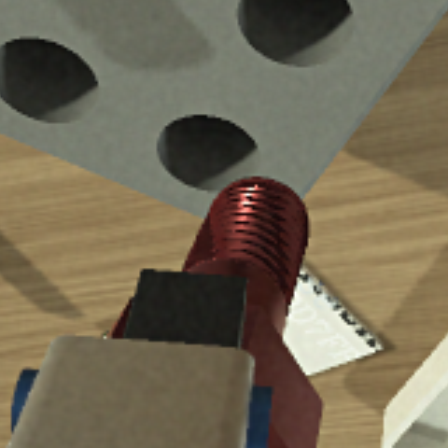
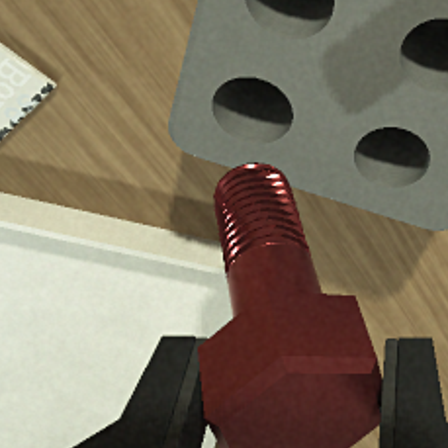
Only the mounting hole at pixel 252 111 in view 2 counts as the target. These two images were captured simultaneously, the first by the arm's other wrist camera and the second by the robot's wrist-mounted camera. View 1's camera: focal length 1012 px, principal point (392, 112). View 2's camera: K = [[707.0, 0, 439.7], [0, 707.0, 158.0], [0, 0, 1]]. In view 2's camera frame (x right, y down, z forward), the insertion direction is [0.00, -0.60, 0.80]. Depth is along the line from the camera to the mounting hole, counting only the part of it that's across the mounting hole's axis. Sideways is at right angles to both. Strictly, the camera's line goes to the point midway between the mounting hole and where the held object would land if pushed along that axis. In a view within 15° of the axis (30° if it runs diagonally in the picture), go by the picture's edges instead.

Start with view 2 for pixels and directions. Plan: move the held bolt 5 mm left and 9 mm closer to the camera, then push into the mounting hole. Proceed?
Not yet. Tilt the held bolt's tail end 17° left and 9° farther from the camera, pivoting on its leading end. Then make that move, and guide it straight in.
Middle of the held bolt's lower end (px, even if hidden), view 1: (260, 220)
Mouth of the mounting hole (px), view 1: (208, 154)
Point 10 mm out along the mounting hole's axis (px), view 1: (196, 197)
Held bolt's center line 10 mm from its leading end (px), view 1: (249, 252)
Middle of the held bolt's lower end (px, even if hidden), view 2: (252, 192)
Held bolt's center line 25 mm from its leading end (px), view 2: (270, 272)
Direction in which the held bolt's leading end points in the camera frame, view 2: [-0.34, -0.55, 0.76]
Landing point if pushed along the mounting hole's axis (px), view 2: (265, 151)
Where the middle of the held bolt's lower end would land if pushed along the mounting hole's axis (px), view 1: (273, 158)
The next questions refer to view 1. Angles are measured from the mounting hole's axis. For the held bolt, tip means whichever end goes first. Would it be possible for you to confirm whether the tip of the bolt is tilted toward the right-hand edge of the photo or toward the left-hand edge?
It is tilted toward the right-hand edge.
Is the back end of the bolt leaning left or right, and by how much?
Left, 4°
